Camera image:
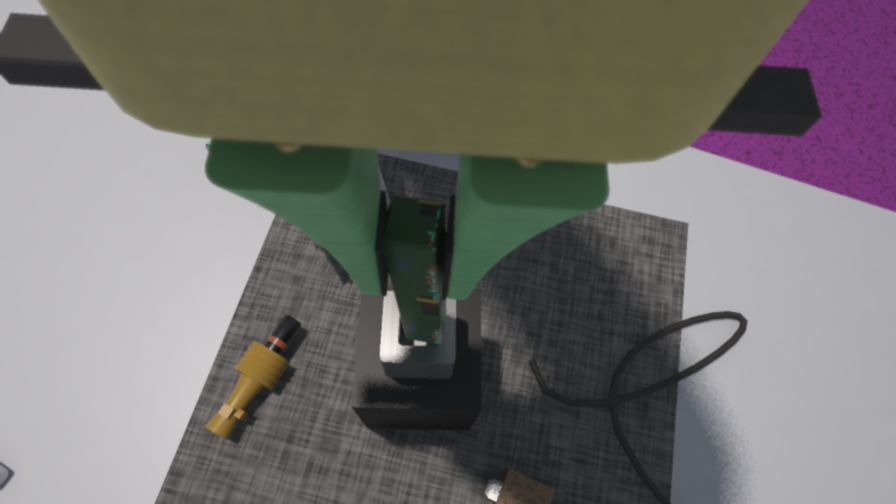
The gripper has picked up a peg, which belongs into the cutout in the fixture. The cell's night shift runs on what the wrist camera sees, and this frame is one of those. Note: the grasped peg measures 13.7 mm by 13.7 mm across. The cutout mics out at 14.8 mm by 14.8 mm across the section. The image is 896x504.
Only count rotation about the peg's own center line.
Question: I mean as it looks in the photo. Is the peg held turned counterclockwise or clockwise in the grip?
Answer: Clockwise
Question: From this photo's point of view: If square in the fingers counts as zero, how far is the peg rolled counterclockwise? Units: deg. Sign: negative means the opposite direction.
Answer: -8.0
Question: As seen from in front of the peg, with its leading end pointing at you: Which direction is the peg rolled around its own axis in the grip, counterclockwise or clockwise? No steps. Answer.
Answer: Counterclockwise
